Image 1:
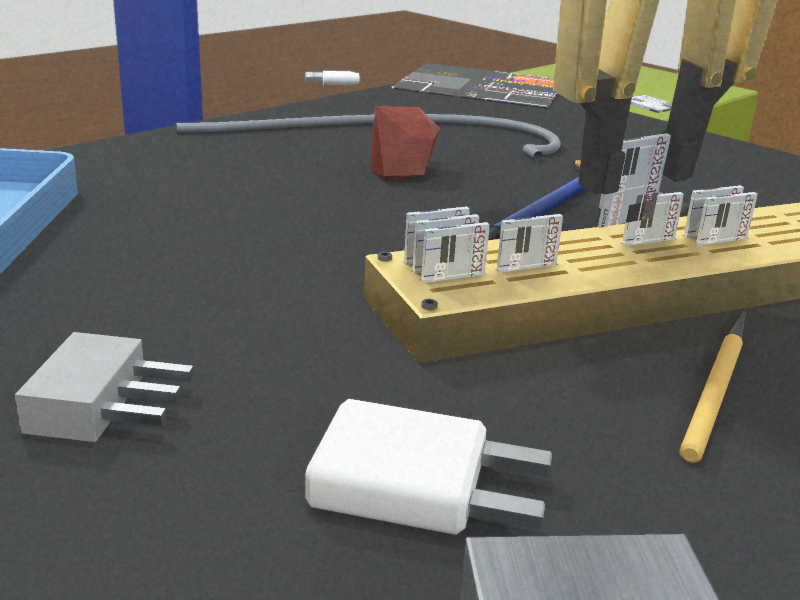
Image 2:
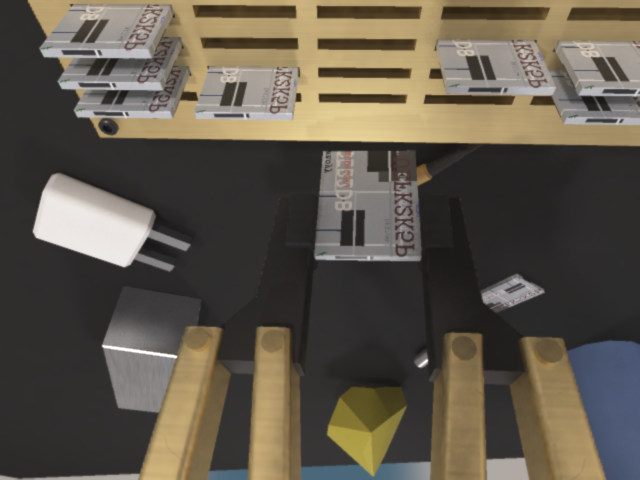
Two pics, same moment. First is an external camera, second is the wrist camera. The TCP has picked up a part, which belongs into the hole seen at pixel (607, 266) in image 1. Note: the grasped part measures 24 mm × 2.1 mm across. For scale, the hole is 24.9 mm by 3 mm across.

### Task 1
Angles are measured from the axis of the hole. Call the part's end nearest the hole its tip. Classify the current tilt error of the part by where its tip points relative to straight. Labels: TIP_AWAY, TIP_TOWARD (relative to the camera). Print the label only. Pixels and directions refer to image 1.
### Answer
TIP_AWAY
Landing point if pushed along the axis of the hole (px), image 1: (616, 269)
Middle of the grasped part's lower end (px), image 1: (624, 221)
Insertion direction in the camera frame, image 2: [0.03, -0.81, 0.59]
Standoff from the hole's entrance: 19 mm

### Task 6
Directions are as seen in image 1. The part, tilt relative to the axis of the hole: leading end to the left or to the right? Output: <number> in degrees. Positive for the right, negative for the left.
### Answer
-2

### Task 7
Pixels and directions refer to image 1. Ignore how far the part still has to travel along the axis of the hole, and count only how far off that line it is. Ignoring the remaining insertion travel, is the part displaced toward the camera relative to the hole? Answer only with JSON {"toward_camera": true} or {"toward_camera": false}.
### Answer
{"toward_camera": true}

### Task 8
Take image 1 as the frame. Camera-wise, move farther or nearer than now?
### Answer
Farther

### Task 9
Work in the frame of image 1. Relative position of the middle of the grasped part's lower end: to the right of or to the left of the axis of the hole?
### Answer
Right

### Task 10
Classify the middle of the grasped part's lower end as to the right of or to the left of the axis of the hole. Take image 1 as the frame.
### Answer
Right

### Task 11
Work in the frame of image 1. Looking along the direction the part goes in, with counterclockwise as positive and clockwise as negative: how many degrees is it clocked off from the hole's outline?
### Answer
4°
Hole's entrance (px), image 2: (362, 98)
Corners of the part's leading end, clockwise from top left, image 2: (323, 150), (415, 150), (414, 155), (323, 156)
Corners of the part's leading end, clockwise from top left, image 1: (595, 225), (649, 215), (652, 218), (598, 228)
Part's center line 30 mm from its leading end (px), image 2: (367, 250)
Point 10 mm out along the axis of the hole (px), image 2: (363, 120)
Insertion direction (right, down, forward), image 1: [-0.05, 0.89, 0.45]
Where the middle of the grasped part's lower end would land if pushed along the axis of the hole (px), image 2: (367, 109)
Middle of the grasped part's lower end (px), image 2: (368, 153)
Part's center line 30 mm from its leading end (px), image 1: (640, 143)

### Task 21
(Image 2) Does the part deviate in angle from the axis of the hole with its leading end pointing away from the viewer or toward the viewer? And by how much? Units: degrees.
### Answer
Toward, 5°
